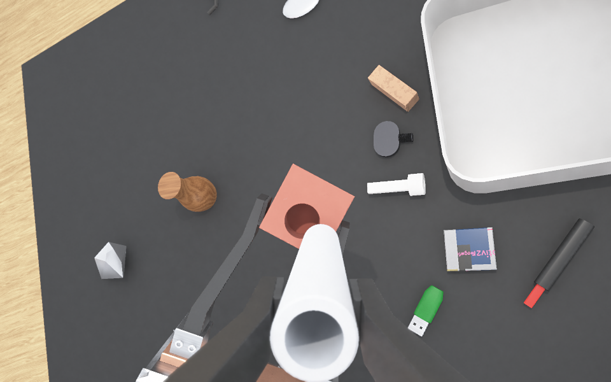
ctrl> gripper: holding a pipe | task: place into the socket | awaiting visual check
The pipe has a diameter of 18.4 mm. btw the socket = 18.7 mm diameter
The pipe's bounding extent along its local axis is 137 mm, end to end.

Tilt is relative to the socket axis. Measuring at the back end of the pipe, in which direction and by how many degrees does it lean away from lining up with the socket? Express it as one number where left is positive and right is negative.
+2°
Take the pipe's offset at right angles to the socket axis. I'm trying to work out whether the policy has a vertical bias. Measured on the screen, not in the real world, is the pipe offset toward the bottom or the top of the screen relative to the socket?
Bottom
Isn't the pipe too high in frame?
No
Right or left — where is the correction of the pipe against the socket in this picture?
Left
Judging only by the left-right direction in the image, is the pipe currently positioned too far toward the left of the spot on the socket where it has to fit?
No
